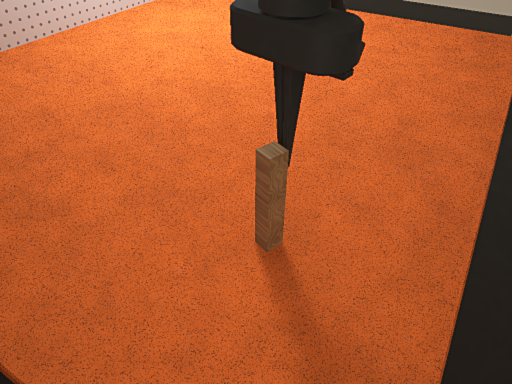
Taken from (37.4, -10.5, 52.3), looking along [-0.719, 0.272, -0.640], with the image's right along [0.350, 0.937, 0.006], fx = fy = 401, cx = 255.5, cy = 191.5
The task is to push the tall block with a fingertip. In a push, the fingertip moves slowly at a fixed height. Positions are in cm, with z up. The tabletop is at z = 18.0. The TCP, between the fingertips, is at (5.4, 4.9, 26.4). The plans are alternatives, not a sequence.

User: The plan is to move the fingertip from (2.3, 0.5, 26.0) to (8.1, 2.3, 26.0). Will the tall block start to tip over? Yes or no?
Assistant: Yes

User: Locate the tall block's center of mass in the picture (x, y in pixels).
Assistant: (270, 200)

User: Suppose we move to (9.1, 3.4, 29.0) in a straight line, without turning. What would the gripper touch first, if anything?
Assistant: The tall block

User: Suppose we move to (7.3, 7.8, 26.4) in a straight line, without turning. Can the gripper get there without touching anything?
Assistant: Yes
